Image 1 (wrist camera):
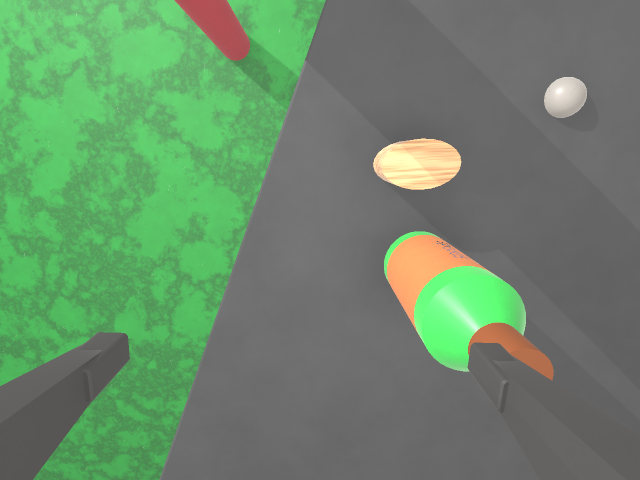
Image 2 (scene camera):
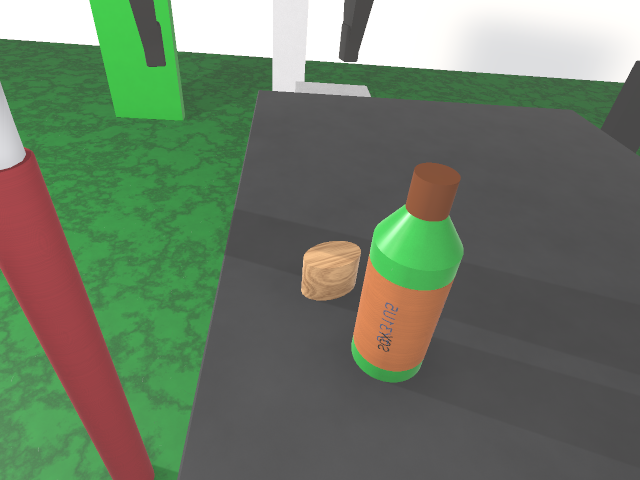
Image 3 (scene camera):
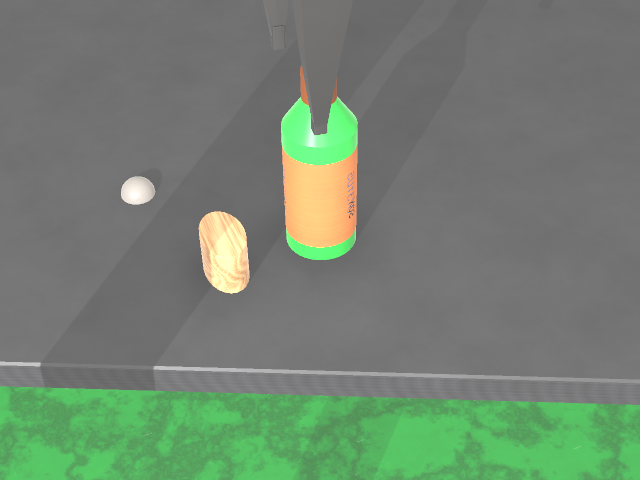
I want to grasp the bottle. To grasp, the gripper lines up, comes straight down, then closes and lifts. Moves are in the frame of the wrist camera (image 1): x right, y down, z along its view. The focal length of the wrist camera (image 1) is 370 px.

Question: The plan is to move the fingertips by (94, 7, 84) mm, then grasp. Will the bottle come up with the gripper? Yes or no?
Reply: No
